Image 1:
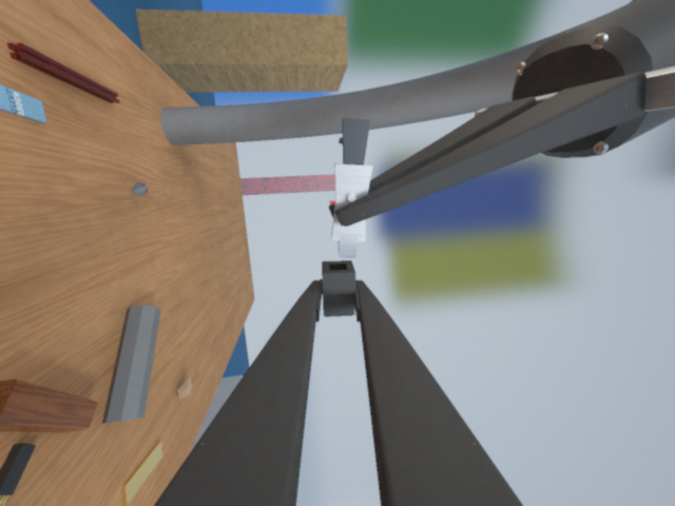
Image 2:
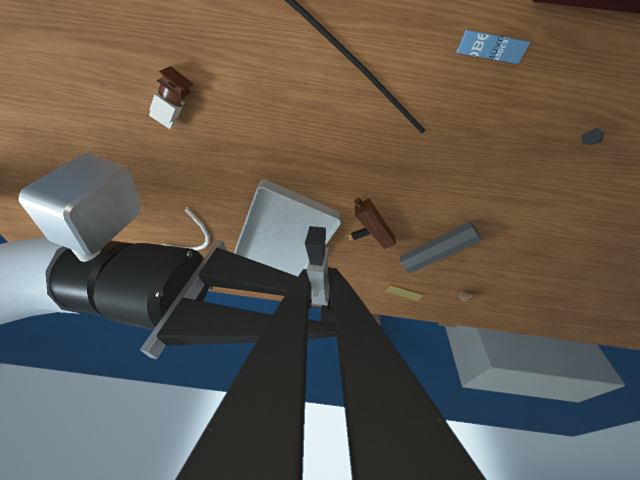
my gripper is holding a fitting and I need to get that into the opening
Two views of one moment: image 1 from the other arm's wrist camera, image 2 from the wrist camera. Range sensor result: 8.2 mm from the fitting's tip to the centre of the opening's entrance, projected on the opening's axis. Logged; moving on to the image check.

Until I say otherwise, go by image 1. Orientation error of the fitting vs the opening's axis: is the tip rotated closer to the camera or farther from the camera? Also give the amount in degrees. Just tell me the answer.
0°

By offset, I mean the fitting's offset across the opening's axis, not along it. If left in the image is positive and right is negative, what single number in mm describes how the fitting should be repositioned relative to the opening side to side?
+4.1 mm

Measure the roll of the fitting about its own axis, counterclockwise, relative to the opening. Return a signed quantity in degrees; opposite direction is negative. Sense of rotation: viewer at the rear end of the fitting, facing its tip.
-2

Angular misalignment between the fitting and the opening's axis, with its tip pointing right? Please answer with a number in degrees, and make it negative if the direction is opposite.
-3

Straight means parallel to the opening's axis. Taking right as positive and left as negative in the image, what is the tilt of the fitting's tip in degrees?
-3°

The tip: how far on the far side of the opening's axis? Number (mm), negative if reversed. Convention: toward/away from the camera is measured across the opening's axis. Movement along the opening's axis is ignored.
-6.8

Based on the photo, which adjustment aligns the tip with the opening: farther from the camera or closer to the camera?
Farther

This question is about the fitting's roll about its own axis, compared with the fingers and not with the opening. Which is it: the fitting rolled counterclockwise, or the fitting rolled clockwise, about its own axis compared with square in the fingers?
Clockwise
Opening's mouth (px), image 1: (337, 266)
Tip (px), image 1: (346, 255)
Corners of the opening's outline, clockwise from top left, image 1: (328, 263), (345, 263), (347, 269), (329, 270)
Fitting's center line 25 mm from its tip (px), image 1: (350, 199)
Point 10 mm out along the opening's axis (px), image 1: (337, 246)
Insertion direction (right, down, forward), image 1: [0.00, 0.94, 0.34]
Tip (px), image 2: (321, 299)
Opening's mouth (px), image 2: (334, 303)
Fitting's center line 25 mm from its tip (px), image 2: (319, 275)
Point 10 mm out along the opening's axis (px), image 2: (334, 294)
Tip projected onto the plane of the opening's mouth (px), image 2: (322, 307)
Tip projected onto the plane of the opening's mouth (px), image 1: (346, 272)
